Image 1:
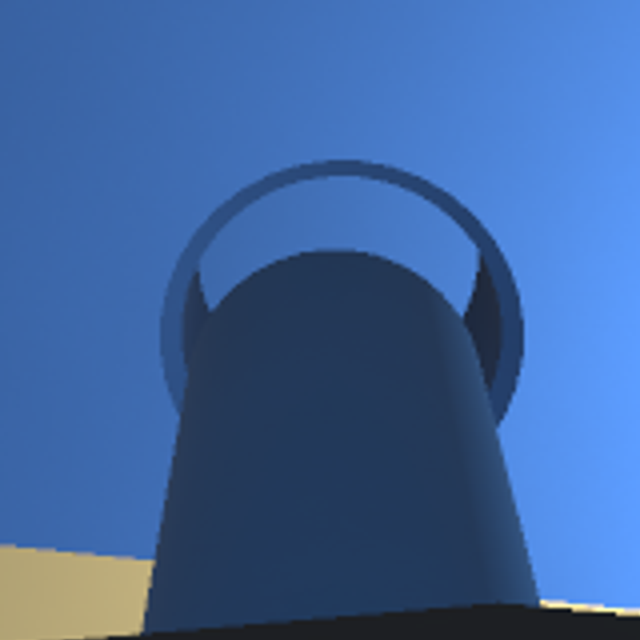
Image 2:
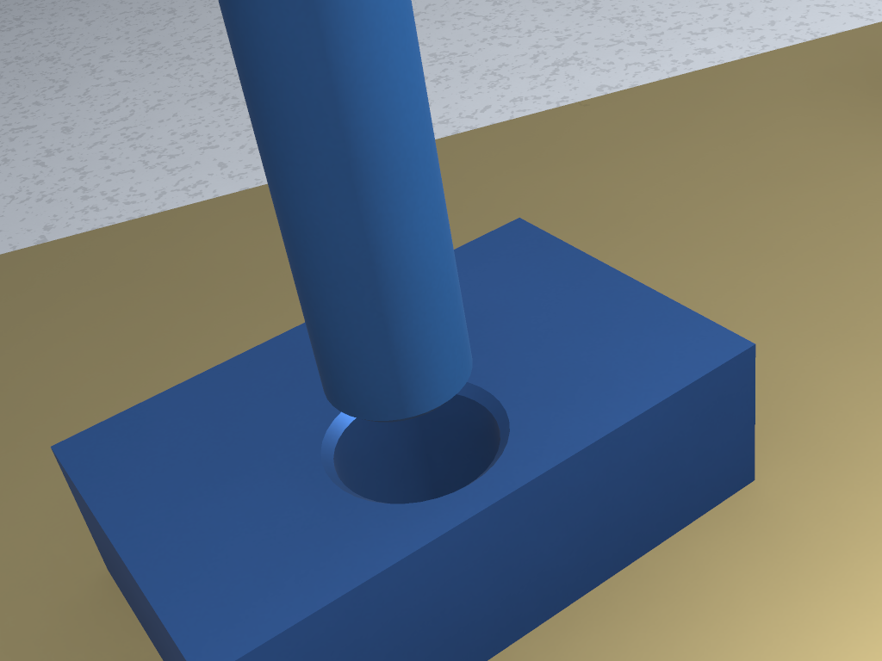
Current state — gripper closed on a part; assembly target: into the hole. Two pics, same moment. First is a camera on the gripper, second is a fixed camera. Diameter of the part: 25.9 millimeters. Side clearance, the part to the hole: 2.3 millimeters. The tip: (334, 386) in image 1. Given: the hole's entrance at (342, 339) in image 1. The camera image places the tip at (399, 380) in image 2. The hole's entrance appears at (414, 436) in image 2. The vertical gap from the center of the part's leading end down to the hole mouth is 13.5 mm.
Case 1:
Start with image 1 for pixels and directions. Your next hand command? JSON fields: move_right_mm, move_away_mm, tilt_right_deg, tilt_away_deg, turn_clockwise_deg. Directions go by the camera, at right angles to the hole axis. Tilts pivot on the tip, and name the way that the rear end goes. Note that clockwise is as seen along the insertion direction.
{"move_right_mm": 0.9, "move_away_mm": -0.5, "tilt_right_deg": 0, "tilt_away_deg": 0, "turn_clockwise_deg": 0}
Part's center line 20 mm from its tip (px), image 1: (336, 461)
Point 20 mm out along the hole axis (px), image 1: (345, 403)
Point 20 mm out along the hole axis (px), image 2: (395, 347)
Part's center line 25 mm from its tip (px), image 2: (372, 257)
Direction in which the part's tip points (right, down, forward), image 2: [0.15, 0.81, 0.57]
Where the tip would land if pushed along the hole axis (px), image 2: (412, 440)
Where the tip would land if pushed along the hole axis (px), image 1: (332, 344)
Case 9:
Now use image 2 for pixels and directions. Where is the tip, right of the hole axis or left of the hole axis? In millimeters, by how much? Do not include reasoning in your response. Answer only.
0 mm
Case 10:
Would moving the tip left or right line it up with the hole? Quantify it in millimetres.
0 mm
